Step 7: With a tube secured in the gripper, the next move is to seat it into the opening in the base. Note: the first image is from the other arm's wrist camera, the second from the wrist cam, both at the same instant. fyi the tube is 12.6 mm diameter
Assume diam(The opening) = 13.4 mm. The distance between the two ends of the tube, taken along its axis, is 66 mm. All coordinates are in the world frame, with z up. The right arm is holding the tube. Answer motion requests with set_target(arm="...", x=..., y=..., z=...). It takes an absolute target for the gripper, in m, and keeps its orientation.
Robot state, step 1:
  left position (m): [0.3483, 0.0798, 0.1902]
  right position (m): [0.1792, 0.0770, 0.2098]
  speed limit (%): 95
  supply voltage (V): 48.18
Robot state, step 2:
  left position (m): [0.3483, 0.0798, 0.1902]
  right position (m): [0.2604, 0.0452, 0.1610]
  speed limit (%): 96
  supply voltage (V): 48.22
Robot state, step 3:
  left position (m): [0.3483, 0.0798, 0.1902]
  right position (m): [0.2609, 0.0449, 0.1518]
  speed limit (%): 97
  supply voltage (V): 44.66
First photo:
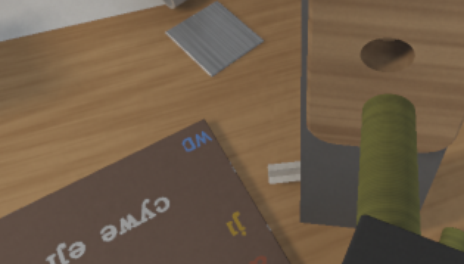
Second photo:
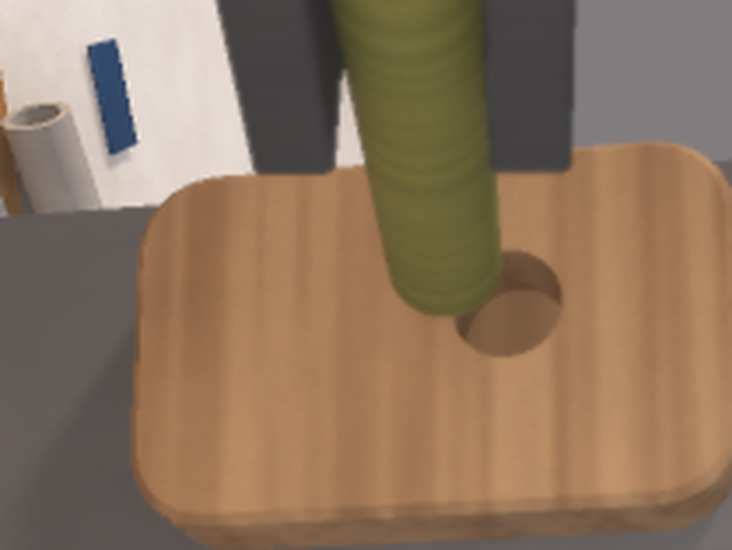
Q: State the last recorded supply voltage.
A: 44.66 V

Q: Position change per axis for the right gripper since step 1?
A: [0.0817, -0.0321, -0.0580]

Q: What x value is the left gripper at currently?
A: 0.3483 m
